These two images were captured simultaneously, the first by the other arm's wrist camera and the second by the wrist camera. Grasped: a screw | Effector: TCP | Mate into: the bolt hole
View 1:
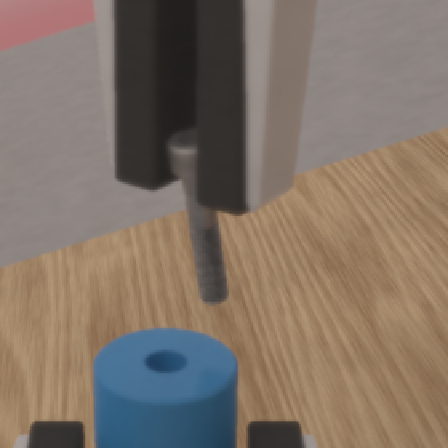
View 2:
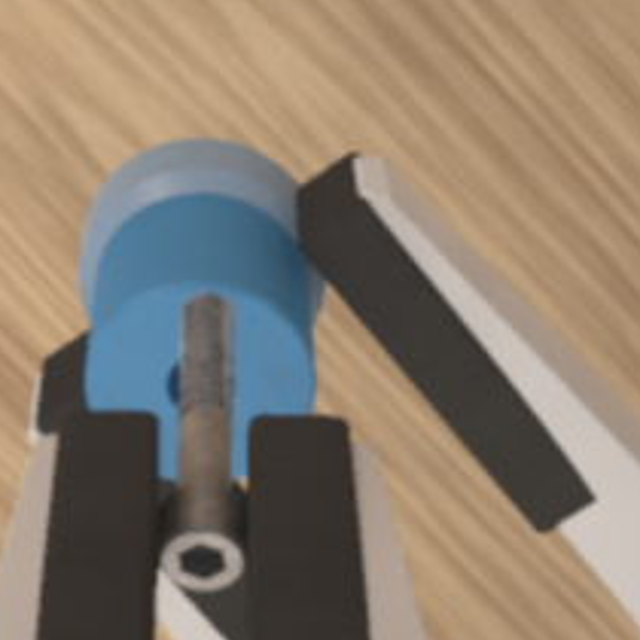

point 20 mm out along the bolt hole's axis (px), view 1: (166, 216)
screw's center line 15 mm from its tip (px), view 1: (200, 200)
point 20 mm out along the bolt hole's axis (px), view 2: (199, 541)
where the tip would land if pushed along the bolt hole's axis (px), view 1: (214, 332)
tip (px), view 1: (214, 296)
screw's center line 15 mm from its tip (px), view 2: (204, 459)
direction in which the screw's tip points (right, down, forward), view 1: [0.14, 0.90, 0.41]
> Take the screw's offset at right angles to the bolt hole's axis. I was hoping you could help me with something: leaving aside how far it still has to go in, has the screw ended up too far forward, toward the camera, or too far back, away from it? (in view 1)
back
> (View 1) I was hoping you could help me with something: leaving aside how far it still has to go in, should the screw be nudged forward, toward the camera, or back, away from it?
forward
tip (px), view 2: (208, 311)
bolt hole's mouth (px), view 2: (200, 386)
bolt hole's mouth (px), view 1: (165, 361)
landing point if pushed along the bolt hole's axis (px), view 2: (208, 275)
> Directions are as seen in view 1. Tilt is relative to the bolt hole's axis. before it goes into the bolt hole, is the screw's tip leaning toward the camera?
no
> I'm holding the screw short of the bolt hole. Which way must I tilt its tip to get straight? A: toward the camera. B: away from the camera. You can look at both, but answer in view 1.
A
